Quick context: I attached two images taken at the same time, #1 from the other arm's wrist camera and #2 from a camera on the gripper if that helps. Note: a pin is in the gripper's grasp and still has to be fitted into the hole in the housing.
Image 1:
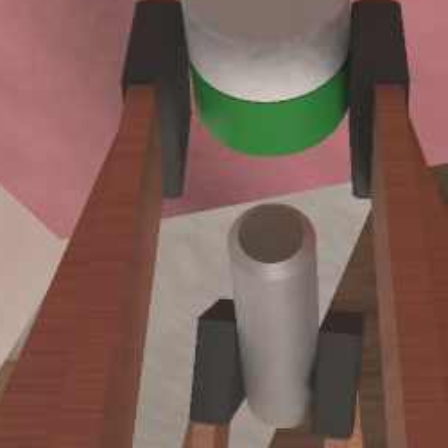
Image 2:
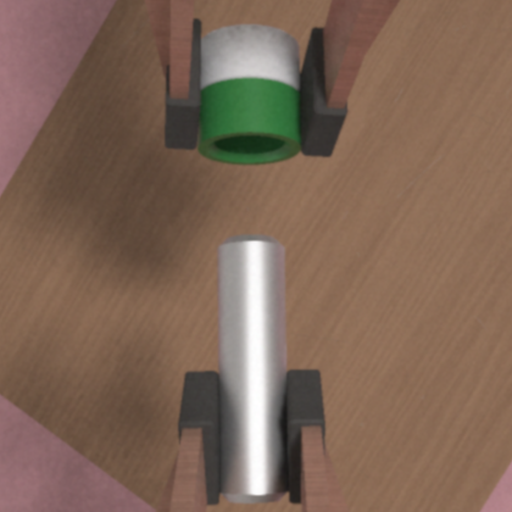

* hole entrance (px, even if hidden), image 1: (272, 92)
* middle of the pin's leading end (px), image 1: (271, 234)
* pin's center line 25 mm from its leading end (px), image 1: (277, 316)
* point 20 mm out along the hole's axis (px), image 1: (277, 172)
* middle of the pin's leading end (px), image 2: (250, 239)
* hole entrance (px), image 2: (249, 149)
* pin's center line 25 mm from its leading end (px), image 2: (252, 359)
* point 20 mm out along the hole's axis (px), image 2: (250, 237)
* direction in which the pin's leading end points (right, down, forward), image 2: [-0.02, -0.99, 0.12]
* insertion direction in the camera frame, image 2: [-0.02, -0.99, 0.12]
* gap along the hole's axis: 23 mm
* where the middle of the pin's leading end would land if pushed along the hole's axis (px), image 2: (249, 134)
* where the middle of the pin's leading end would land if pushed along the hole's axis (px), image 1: (264, 146)
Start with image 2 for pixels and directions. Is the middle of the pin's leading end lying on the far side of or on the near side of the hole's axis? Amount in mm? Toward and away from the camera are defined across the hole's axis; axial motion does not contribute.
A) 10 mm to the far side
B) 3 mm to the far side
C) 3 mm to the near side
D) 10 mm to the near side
D
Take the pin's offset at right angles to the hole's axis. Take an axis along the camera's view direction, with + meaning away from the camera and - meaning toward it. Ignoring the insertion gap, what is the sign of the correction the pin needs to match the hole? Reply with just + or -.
+
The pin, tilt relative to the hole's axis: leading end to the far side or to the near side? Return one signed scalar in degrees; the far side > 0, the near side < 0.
0
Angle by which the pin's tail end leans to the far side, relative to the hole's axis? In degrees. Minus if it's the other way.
0
